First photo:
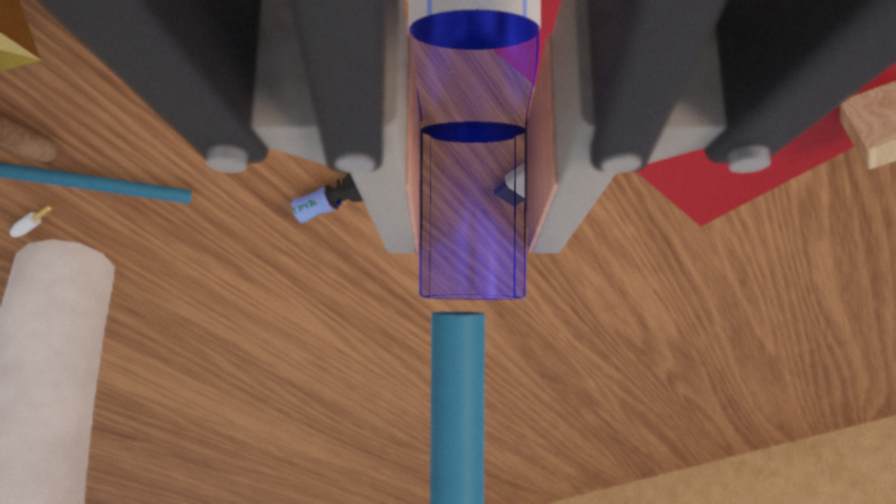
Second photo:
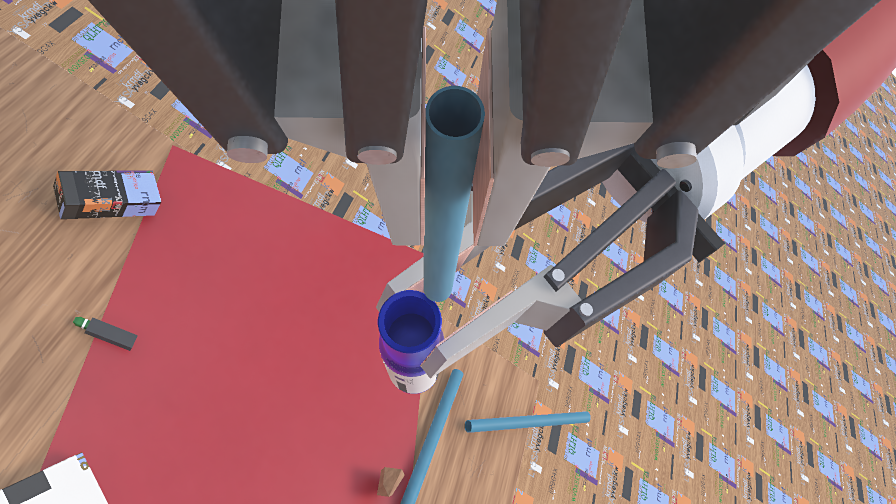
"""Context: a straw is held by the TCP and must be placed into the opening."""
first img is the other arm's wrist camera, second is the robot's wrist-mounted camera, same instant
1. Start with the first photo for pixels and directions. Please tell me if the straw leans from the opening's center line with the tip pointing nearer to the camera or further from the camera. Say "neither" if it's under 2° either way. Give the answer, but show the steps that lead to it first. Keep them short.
Tip at x=458, y=313
30 mm back along its center line: x=456, y=491
If it were straight, that would be at x=456, y=491
The difference has a component of 0.0 px nearer to the camera
At about 1.86 px/mm, that's 0.0 / 1.86 = 0.0 mm
Its tail end leans asin(0.0 / 30) = 0° that way
=> neither
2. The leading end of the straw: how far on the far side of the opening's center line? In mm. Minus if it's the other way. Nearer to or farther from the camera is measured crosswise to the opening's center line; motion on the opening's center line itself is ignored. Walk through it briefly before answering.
Tip at x=458, y=313, opening at x=472, y=297
Gap along the axis ≈ 2.1 mm
Pushed straight in, it lands at x=458, y=300
Its miss has a component of 3.9 px nearer to the camera
Scale that way ≈ 0.3 px/mm
Offset = 3.9 / 0.3 = 13.0 mm
=> -13.0
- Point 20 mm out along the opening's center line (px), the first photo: x=471, y=404
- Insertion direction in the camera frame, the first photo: [0.01, -1.00, 0.01]
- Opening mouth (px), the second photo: x=409, y=321
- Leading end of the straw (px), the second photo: x=437, y=287
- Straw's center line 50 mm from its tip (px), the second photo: x=442, y=243
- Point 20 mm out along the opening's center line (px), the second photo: x=408, y=308
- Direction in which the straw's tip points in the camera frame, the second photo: [-0.03, 0.26, 0.96]
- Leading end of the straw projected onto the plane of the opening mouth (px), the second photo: x=437, y=289
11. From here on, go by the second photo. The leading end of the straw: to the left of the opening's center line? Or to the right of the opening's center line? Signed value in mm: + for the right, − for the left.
+8.6
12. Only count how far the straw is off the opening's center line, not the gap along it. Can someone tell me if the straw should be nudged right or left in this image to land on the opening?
It should be nudged left.
